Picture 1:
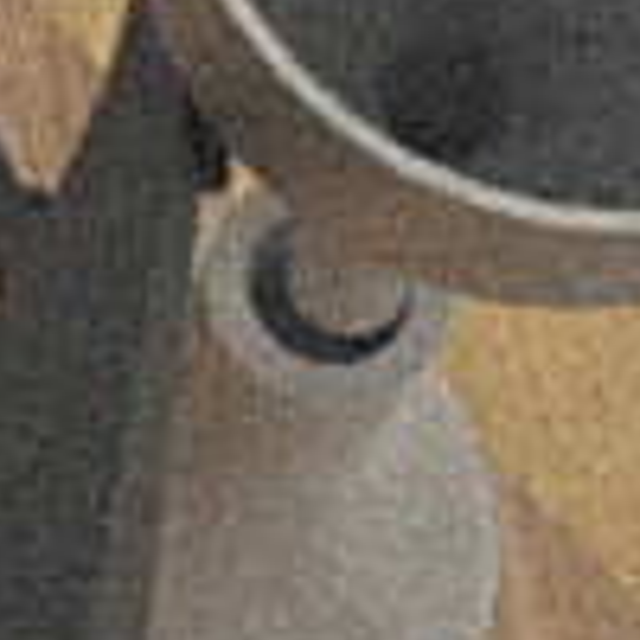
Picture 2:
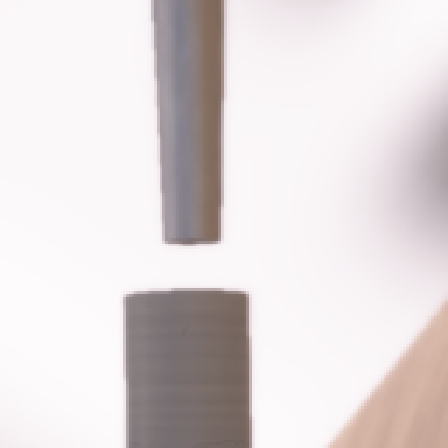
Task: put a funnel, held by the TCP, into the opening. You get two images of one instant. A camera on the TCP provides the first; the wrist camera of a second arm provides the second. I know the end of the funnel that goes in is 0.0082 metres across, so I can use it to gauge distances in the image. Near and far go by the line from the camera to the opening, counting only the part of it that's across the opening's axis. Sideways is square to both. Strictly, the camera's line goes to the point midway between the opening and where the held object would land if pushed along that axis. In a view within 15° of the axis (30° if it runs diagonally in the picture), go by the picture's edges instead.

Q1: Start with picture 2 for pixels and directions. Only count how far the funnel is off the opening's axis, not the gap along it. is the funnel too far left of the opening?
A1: no

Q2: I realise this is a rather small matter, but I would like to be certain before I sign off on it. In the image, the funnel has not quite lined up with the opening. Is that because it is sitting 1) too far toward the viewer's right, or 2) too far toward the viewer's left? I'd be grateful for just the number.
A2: 1

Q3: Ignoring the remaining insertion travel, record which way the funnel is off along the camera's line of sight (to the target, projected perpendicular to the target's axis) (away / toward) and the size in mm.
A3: Away, 1.4 mm

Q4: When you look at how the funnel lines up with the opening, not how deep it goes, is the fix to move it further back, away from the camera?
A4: No

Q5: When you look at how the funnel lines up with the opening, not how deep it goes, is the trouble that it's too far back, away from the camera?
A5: Yes
